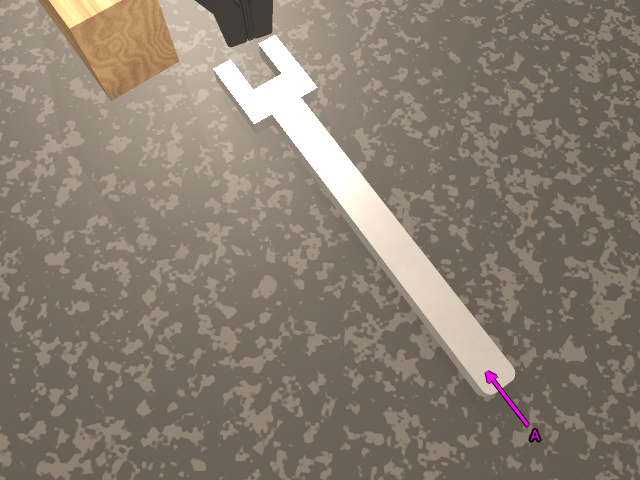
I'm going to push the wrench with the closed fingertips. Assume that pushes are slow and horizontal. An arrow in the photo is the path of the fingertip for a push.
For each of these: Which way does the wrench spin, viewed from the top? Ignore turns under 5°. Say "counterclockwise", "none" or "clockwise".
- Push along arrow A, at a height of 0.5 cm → none
